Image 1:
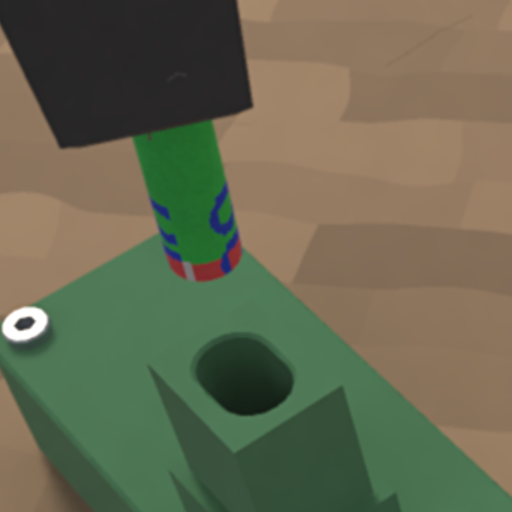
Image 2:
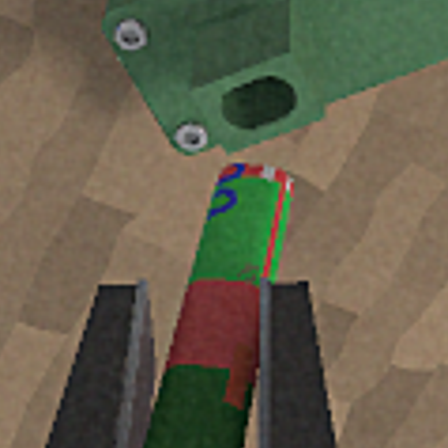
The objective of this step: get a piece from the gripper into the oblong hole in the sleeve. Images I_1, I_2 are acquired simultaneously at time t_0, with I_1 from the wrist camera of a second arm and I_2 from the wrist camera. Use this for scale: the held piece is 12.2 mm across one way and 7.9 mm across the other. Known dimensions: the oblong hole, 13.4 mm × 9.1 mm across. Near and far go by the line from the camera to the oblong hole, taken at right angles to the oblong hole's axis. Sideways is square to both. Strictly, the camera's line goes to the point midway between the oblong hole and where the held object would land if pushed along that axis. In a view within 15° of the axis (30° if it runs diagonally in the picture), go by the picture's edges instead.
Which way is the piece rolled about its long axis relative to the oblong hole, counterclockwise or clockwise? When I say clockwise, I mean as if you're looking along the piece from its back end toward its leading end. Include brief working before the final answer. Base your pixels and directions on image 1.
Across its leading end, its midline runs from [164, 247] to [238, 232]
Matched to the oblong hole, that would run from [170, 257] to [232, 221]
So it's rolled about 24° clockwise
Answer: clockwise
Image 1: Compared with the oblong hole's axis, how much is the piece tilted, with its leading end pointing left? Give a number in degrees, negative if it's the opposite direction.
3
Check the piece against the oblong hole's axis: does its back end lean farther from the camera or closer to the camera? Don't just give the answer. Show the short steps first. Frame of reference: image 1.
If it were straight, the piece would be seen about 49° from end-on
It's seen about 41° from end-on
Its back end leans 49 - 41 = 8° closer to the camera, so its leading end points farther from the camera
Answer: closer
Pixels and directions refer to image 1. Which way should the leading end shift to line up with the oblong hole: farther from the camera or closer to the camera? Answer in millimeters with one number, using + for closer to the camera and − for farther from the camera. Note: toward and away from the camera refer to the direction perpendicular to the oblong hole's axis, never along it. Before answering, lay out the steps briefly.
Image 1: leading end at [201, 239], oblong hole at [243, 373]
Image 2: leading end at [255, 182], oblong hole at [257, 104]
Let g be the gap along the axis, d the offset away from image 1's camera, and s the offset to the right in image 1
s ≈ 0.5 mm
In image 1 it looks 14.9 mm out along the axis: 0.7 g + 0.71 d = 14.9
In image 2 it looks 0.1 mm across the axis (right is positive): 0.99 d + 0.14 s = 0.1
Solving: g = 21.3 mm, d = 0.0 mm
Answer: 0.0
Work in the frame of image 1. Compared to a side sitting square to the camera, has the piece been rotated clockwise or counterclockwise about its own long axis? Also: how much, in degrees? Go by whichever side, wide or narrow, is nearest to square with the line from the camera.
clockwise, 1°
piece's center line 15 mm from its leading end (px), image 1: [176, 142]
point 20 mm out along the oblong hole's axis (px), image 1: [200, 248]
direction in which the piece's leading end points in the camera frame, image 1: [-0.05, 0.55, 0.84]
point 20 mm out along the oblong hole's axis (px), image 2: [255, 175]
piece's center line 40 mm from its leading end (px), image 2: [207, 387]
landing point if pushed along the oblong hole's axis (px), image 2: [258, 107]
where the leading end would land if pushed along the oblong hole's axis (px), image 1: [247, 371]
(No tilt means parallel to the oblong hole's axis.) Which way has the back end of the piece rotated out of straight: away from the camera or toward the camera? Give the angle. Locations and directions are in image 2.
Away from the camera, 4°
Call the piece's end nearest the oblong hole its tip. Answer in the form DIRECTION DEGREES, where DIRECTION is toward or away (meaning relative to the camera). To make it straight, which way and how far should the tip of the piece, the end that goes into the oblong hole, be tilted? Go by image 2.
away 4
